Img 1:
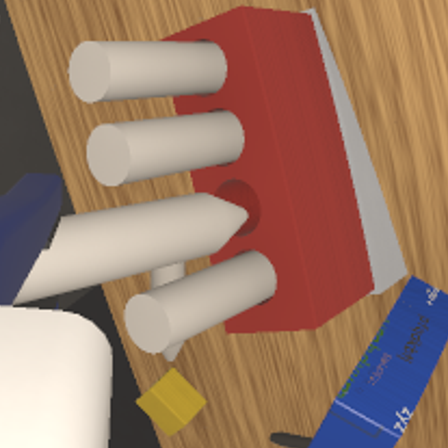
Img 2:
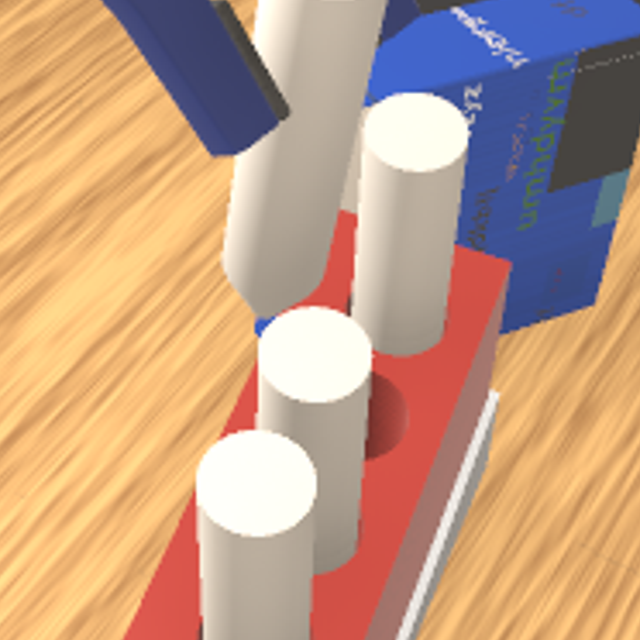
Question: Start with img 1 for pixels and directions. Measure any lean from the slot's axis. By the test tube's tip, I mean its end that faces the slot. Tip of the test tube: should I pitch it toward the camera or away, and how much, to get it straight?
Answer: Away, 6°
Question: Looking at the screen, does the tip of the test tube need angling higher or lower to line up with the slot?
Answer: Higher
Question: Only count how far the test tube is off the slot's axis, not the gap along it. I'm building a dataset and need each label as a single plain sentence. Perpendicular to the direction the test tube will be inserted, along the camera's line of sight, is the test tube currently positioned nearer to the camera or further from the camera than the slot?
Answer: It is positioned nearer to the camera.
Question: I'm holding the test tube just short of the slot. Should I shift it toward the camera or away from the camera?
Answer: I should shift it away from the camera.
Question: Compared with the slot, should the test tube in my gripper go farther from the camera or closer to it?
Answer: It should go farther from the camera.
